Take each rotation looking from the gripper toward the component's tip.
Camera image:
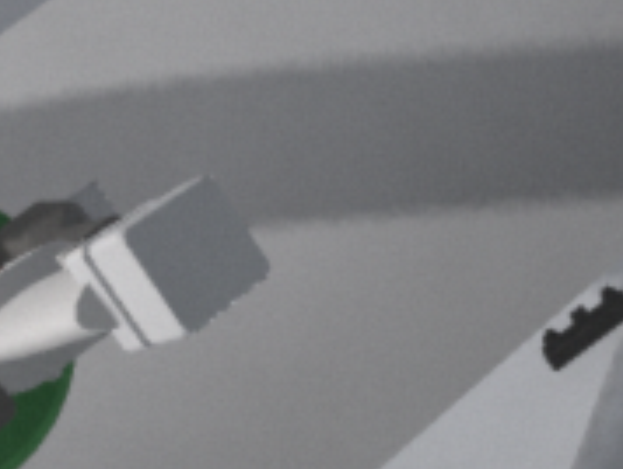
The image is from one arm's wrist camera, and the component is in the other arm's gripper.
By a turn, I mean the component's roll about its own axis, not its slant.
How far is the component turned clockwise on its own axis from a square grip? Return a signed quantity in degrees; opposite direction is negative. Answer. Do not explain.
-5
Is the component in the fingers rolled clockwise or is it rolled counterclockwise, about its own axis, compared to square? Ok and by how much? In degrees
5° counterclockwise
